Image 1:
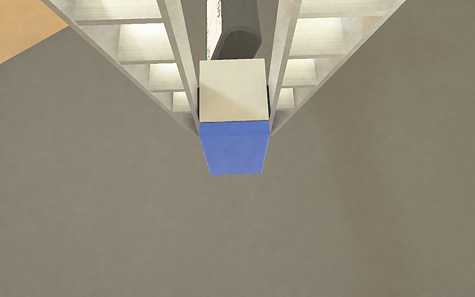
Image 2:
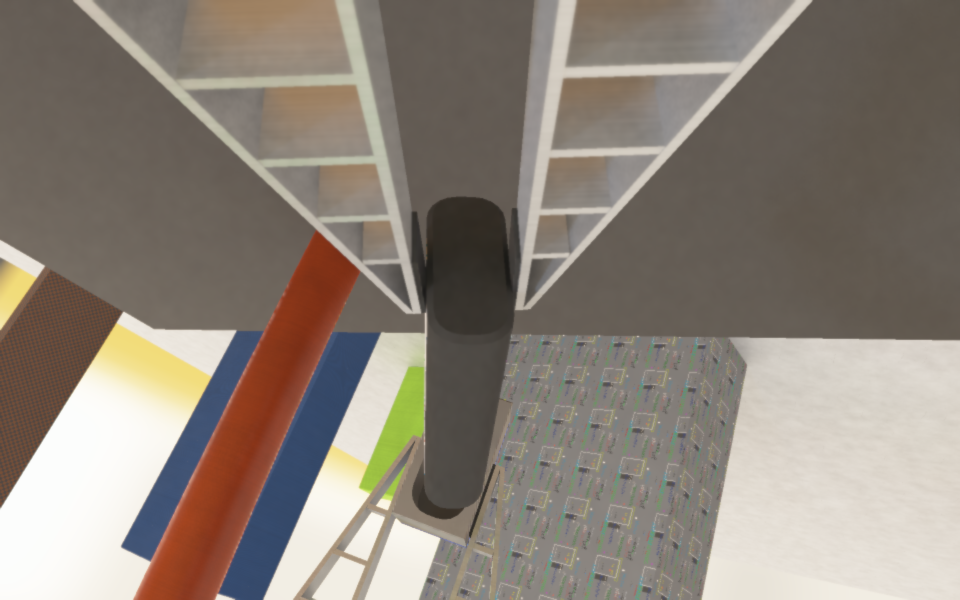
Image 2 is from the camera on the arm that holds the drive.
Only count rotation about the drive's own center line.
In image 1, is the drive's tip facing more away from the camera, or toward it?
toward
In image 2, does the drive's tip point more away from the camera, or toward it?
away
